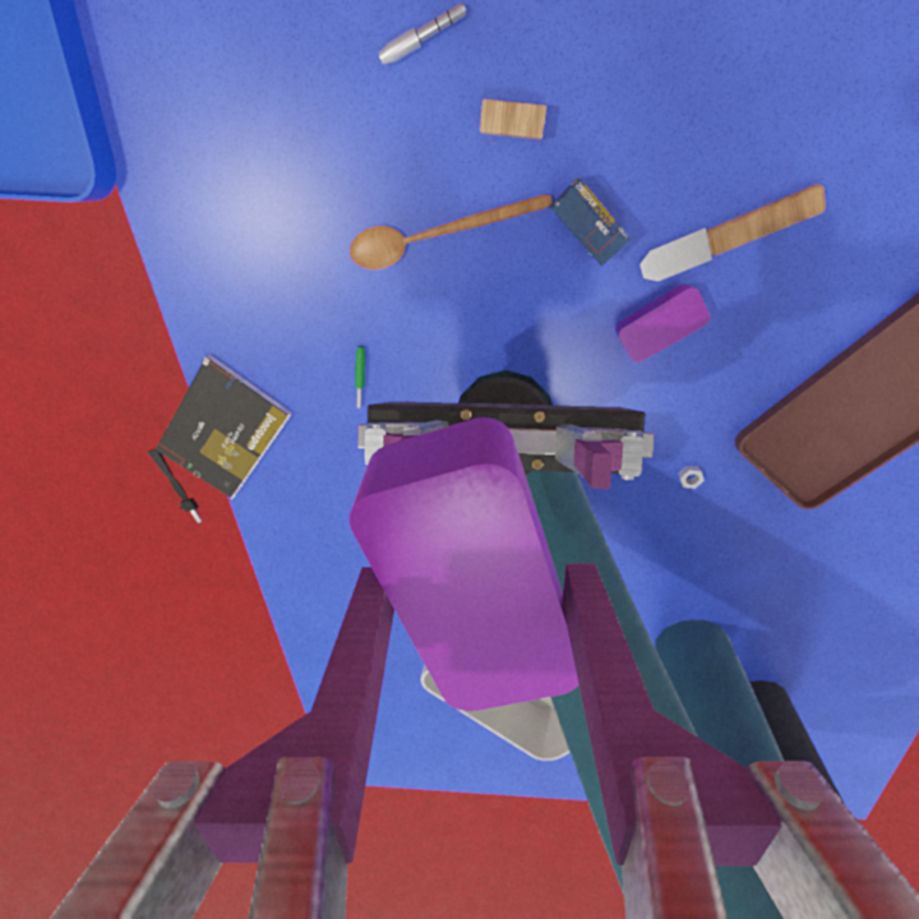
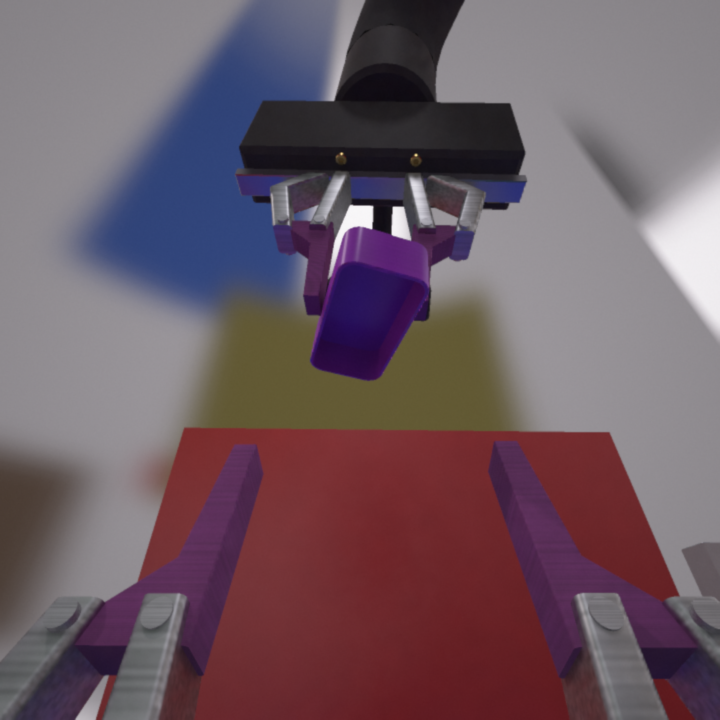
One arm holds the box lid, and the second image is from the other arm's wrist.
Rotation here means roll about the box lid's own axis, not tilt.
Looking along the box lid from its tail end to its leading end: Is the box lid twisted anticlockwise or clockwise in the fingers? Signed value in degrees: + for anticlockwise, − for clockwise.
17
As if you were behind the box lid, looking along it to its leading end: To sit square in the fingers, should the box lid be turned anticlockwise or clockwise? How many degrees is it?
Clockwise, 17°
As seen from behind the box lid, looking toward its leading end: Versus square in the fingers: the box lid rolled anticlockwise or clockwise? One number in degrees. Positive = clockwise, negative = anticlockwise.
-17
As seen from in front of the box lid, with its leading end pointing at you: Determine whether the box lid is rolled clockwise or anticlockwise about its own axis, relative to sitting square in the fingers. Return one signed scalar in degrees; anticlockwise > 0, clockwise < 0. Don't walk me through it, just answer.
-17
